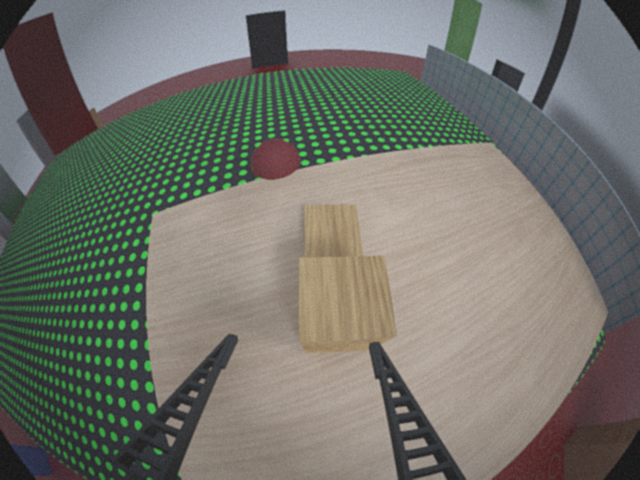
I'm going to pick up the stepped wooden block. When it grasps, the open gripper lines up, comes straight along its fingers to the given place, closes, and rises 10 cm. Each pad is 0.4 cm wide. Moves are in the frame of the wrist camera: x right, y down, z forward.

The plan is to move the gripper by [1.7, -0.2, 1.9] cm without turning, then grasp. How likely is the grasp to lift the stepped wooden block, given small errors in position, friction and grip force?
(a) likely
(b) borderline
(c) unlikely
b

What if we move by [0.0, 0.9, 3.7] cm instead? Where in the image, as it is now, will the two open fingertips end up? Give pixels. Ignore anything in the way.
[255, 329] and [357, 334]

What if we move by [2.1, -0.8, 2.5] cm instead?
[279, 314] and [391, 316]

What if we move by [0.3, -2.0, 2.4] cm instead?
[252, 295] and [368, 300]

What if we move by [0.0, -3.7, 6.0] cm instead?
[260, 264] and [354, 267]
